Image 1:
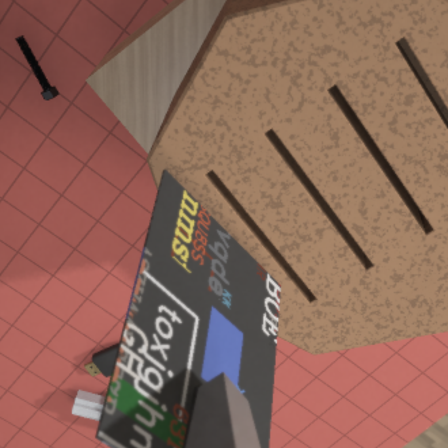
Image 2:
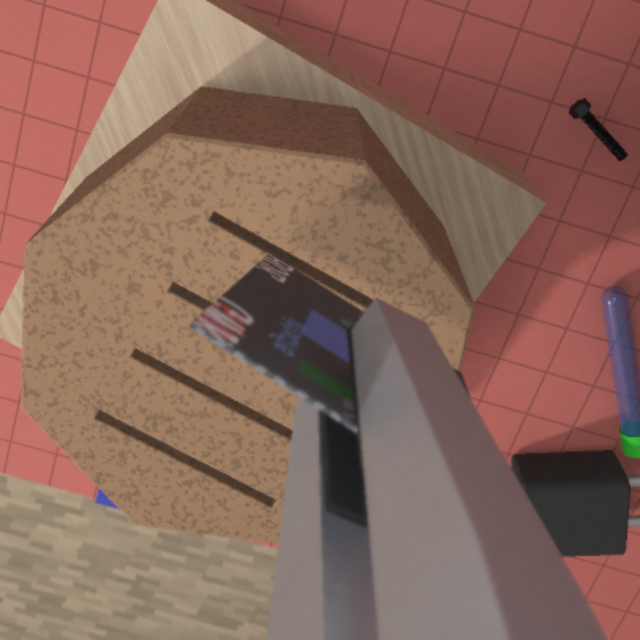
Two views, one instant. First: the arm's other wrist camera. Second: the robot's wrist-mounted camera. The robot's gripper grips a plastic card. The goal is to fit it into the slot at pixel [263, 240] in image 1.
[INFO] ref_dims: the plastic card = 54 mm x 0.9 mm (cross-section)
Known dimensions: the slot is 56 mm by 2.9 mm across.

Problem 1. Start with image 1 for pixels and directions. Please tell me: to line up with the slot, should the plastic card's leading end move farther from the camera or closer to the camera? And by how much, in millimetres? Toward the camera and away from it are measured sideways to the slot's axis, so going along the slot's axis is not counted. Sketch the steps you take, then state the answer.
Image 1: tip at (226, 231), slot at (263, 240)
Image 2: tip at (364, 314), slot at (308, 270)
Let g be the gap along the axis, d the offset away from image 1's camera, and s the offset to the right in image 1
s ≈ -11.6 mm
In image 1 it looks -1.7 mm out along the axis: 0.47 g + 0.88 d + 0.05 s = -1.7
In image 2 it looks 9.8 mm out along the axis: 0.38 g - 0.88 d + 0.3 s = 9.8
Solving: g = 14.3 mm, d = -8.9 mm
So: Farther, 8.9 mm

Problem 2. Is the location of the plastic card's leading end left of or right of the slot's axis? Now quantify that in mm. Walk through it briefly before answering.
Tip at (226, 231), slot at (263, 240)
Gap along the axis ≈ 14.5 mm
Pushed straight in, it lands at (229, 210)
Its miss has a component of 37.1 px left
Scale that way ≈ 3.19 px/mm
Offset = 37.1 / 3.19 = 11.6 mm
So: Left, 11.6 mm

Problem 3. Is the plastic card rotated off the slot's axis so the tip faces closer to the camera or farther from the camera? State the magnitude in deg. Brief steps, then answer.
Tip at (226, 231)
50 mm back along its center line: (205, 365)
If it were straight, that would be at (209, 327)
The difference has a component of 42.1 px farther from the camera
At about 3.3 px/mm, that's 42.1 / 3.3 = 12.8 mm
Its back end leans asin(12.8 / 50) = 15° that way, so its tip points closer to the camera
So: Closer, 15°
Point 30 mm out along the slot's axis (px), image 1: (259, 289)
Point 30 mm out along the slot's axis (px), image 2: (305, 321)
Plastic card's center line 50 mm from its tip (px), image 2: (357, 364)
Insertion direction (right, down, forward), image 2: [0.05, -0.36, 0.93]
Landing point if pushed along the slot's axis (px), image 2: (362, 290)
